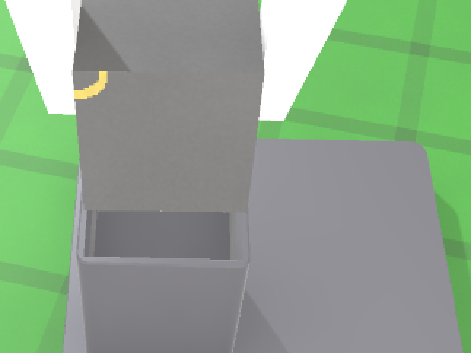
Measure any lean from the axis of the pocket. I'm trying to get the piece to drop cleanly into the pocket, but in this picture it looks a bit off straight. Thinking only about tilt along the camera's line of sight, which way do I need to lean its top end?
Toward the camera
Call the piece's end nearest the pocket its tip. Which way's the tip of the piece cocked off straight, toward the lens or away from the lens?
Toward
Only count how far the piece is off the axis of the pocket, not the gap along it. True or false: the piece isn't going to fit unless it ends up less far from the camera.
False
